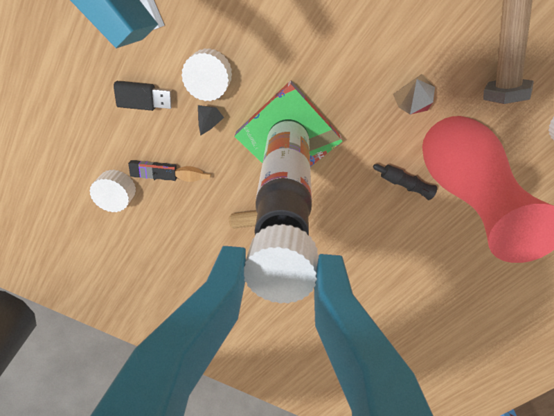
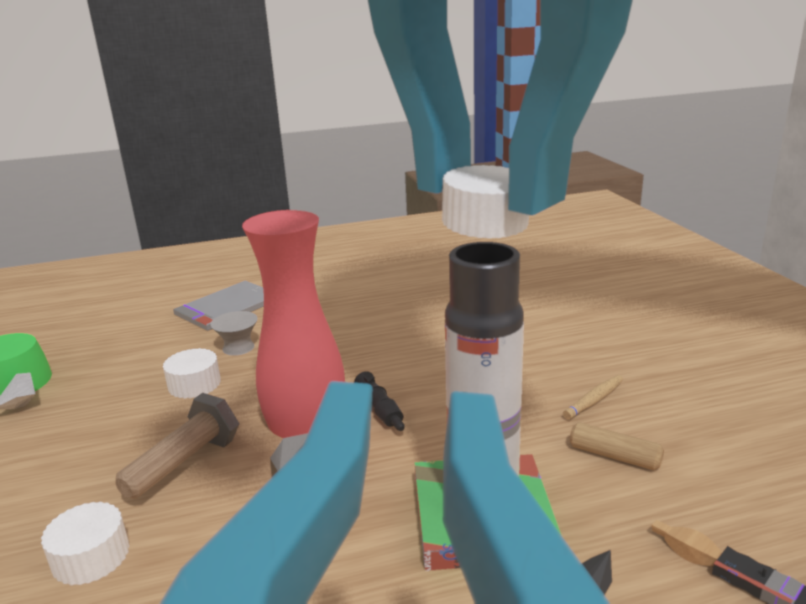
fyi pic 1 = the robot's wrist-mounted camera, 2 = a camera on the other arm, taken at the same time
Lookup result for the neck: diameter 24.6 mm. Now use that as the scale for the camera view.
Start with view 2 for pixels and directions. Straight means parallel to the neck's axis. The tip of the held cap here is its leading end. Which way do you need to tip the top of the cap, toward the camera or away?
away
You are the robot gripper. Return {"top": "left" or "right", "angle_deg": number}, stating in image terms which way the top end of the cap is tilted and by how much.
{"top": "right", "angle_deg": 3.2}
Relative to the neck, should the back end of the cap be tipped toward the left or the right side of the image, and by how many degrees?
Toward the left side, 3.2 degrees
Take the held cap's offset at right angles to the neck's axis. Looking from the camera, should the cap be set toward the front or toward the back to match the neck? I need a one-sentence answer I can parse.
It should be set toward the front.
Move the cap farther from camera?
No
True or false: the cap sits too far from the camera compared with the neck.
True
